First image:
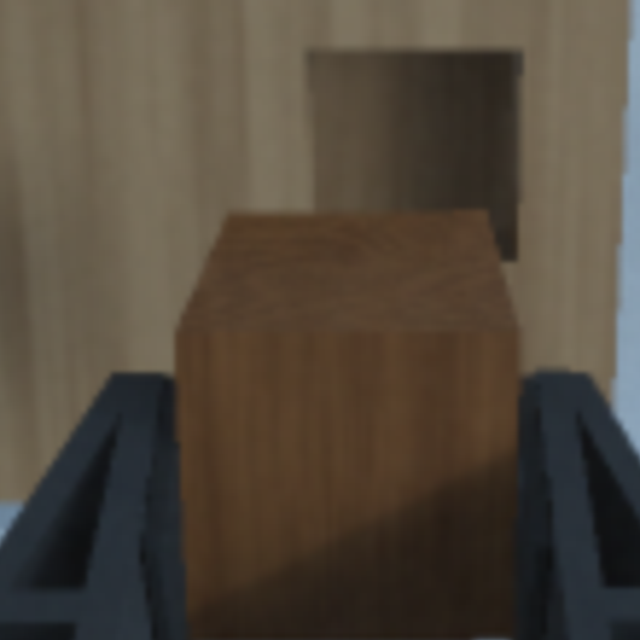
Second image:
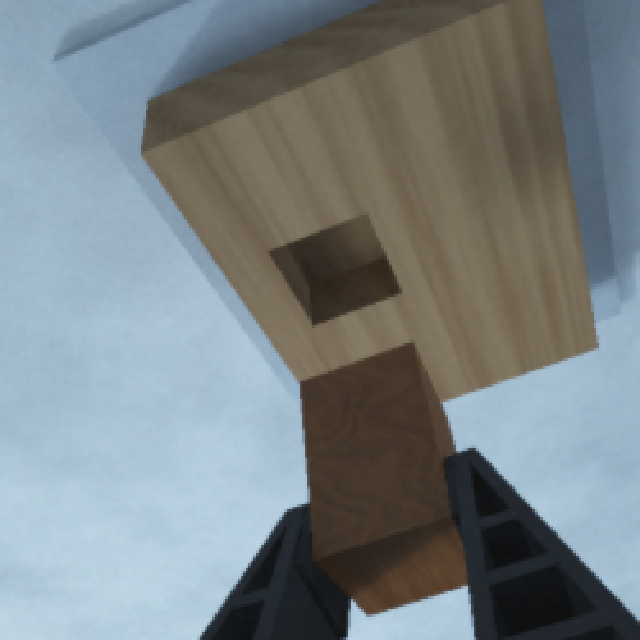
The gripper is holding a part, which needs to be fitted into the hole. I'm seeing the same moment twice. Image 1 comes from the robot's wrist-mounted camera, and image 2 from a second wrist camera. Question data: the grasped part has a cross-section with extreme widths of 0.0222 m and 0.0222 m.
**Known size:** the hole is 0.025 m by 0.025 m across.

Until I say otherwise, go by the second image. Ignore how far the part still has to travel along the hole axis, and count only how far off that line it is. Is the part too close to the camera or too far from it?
Too close
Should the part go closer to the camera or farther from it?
Farther
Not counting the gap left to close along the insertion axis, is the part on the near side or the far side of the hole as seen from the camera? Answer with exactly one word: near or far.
near
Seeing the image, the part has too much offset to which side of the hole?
The right
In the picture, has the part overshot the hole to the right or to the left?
It has overshot to the right.
